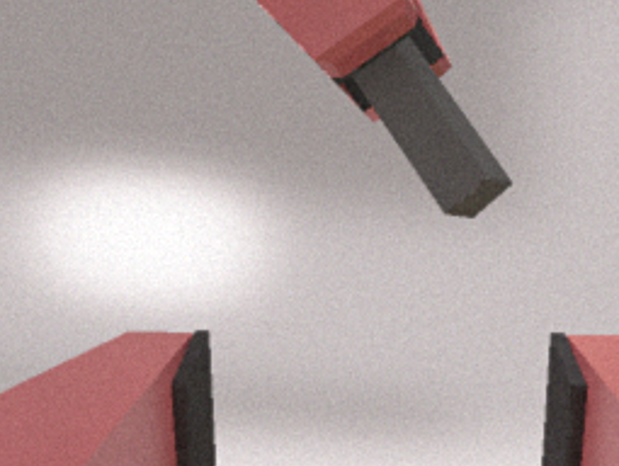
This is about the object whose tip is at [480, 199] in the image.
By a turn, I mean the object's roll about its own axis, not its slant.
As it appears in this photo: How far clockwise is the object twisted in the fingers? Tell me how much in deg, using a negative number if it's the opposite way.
-17.6
